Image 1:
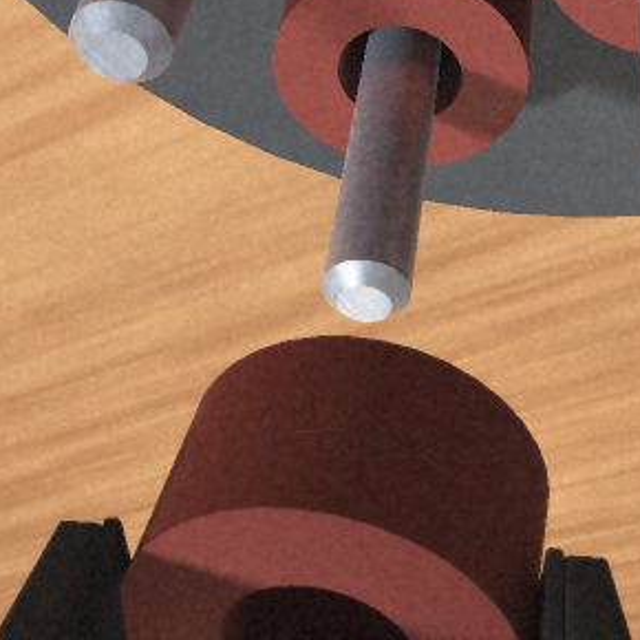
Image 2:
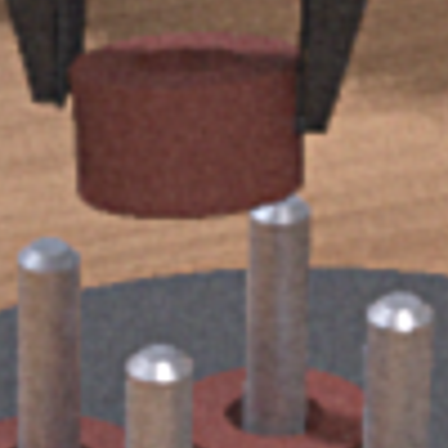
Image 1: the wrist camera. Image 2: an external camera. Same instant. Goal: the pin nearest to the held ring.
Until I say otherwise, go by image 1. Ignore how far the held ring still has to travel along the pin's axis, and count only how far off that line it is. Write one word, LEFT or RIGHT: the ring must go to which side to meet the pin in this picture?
LEFT
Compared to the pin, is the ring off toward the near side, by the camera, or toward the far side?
Toward the near side, 4.9 mm.
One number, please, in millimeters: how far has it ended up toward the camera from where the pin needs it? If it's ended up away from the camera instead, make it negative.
+4.9 mm
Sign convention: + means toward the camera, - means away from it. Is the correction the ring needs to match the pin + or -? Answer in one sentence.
The correction is -.
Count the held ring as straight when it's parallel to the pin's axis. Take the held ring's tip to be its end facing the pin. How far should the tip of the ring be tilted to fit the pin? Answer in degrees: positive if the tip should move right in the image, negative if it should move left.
-6°
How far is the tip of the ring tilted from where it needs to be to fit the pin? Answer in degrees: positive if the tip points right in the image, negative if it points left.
+6°
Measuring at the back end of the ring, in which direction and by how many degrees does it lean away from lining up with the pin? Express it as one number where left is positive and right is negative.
+6°
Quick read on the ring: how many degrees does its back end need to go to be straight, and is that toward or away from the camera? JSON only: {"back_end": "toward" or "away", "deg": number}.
{"back_end": "away", "deg": 9}
